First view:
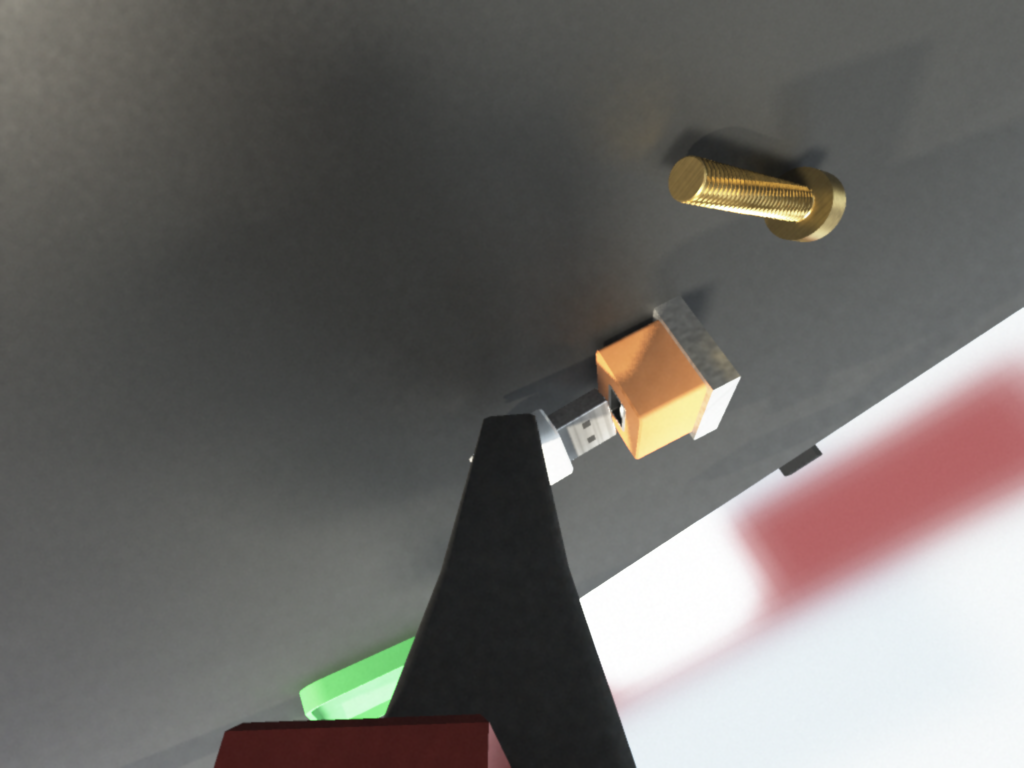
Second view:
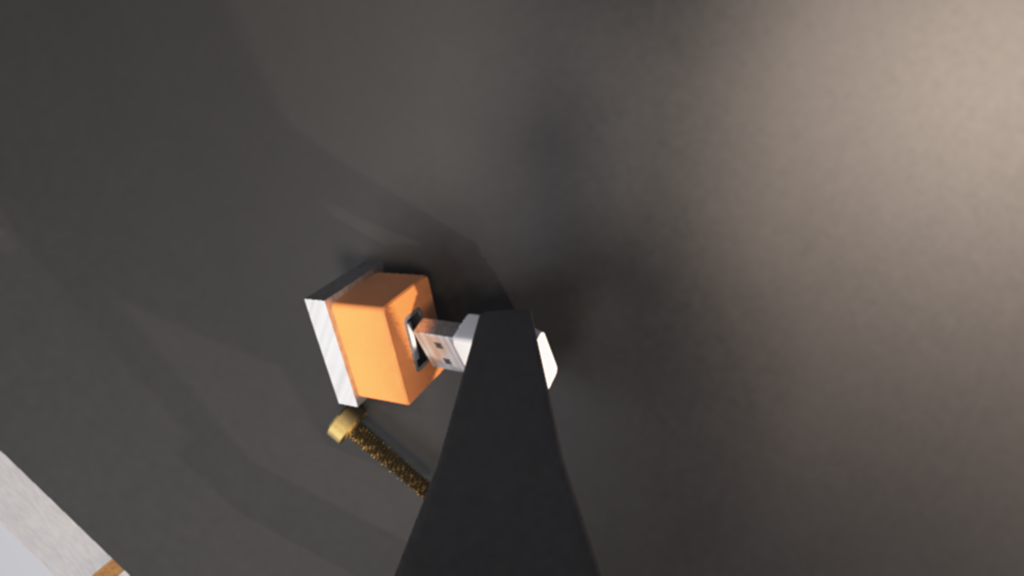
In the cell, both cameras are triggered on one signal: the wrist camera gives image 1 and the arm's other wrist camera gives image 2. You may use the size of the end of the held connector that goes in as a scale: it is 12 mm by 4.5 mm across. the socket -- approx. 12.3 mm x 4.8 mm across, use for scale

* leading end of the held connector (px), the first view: (606, 411)
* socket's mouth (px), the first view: (616, 408)
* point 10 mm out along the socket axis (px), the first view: (574, 430)
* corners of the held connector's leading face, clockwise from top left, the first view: (596, 386), (607, 400), (617, 434), (606, 420)
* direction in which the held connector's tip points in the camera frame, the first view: [0.86, -0.50, 0.08]
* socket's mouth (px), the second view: (418, 339)
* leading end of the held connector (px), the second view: (427, 342)
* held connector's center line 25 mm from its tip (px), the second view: (524, 358)
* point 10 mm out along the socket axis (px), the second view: (455, 344)
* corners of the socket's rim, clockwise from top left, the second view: (406, 320), (418, 310), (429, 357), (418, 368)
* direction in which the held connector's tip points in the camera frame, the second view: [-0.86, -0.09, 0.50]
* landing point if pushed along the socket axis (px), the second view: (419, 341)
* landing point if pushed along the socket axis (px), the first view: (616, 406)
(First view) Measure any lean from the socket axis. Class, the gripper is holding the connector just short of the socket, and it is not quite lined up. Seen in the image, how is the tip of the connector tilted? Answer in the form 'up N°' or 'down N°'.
up 3.2°
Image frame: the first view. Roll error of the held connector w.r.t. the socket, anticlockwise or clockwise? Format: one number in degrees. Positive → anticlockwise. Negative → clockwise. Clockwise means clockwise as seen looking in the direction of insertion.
17.8
